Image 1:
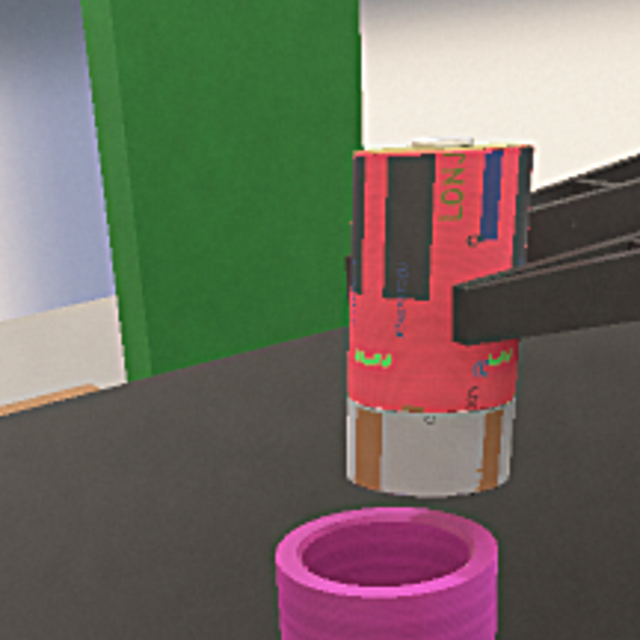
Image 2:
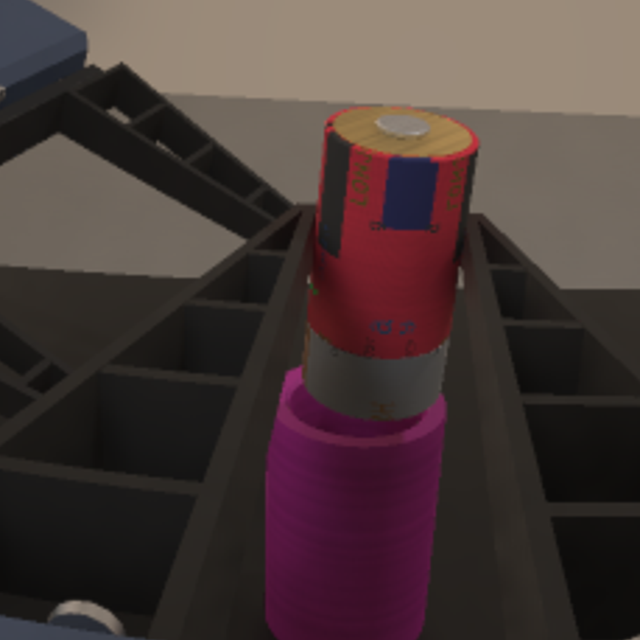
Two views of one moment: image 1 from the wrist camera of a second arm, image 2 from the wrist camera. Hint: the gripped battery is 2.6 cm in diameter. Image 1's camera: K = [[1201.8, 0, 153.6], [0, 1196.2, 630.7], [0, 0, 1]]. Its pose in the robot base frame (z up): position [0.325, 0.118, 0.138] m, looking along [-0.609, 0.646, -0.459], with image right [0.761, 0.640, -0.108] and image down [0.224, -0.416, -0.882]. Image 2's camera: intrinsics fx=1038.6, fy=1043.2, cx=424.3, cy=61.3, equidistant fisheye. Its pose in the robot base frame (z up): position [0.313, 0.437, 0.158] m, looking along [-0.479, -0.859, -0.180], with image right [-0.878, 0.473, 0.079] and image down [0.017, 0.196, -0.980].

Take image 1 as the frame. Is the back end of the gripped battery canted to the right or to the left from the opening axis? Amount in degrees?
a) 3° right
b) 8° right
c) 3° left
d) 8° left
a
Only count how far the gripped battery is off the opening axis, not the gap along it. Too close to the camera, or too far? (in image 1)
Too far.
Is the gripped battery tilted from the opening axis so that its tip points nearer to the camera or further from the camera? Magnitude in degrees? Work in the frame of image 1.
5° nearer
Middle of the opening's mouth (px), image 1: x=384, y=548
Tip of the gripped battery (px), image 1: x=426, y=475
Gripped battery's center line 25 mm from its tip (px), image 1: x=433, y=319
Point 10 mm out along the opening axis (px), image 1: x=383, y=491
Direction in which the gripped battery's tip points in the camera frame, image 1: [0.04, 0.92, 0.39]
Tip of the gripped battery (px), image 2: x=371, y=381
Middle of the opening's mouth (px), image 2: x=357, y=400
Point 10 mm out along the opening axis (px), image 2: x=360, y=356
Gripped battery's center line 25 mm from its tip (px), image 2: x=386, y=263
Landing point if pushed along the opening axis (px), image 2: x=368, y=425
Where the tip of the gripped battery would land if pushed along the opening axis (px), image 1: x=426, y=529
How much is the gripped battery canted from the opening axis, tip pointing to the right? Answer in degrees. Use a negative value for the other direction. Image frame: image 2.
-2
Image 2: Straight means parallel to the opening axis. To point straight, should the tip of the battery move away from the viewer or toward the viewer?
toward
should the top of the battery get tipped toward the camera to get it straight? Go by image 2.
no
